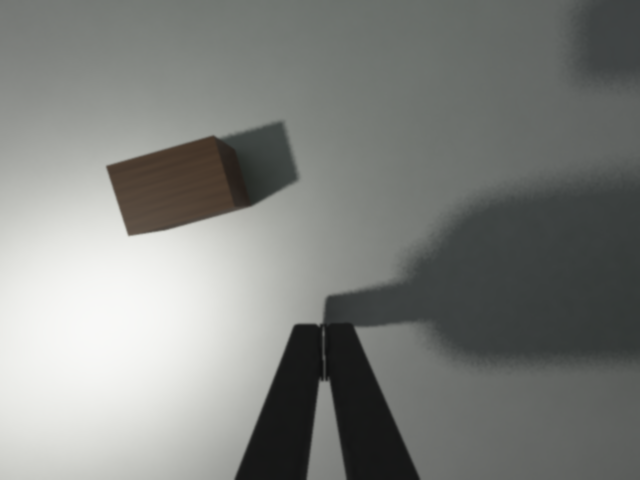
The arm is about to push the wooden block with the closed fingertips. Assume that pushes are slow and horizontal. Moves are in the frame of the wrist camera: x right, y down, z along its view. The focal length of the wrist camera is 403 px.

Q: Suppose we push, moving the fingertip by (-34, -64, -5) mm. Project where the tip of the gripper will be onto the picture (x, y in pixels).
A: (218, 143)

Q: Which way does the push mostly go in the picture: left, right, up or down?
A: up

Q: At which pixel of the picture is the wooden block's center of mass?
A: (186, 188)

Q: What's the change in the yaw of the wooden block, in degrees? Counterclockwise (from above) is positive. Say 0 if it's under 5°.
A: 65
